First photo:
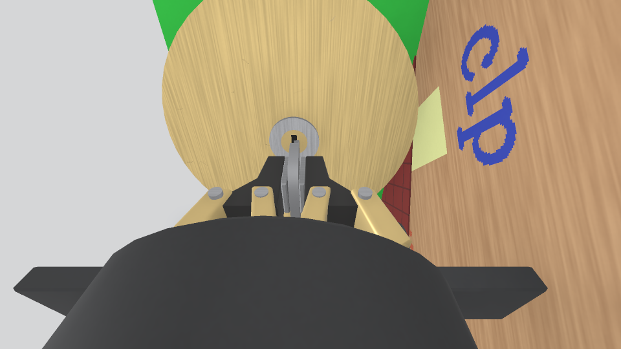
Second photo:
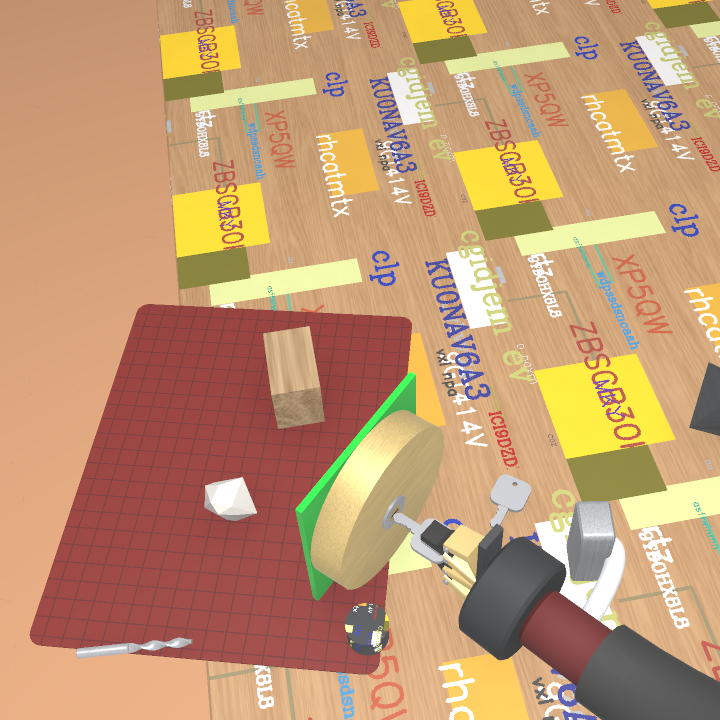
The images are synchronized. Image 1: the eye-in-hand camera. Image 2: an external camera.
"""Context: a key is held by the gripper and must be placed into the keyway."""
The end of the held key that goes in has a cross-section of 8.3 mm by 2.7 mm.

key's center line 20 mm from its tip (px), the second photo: (417, 530)
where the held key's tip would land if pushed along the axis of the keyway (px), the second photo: (393, 515)
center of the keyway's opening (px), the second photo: (394, 513)
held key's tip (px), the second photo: (394, 515)

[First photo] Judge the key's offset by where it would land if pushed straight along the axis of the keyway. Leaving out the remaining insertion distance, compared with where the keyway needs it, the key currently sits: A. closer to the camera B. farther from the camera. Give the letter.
B
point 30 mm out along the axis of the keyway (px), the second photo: (430, 534)
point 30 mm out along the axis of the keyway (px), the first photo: (290, 172)

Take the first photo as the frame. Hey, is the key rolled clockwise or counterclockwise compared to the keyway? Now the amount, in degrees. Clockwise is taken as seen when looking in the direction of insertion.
counterclockwise, 0.5 deg

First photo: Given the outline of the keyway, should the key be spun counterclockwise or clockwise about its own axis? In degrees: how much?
clockwise, 0.5 deg
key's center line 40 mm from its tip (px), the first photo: (295, 190)
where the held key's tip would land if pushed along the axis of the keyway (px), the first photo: (297, 144)
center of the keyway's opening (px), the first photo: (294, 142)
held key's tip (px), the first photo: (297, 144)
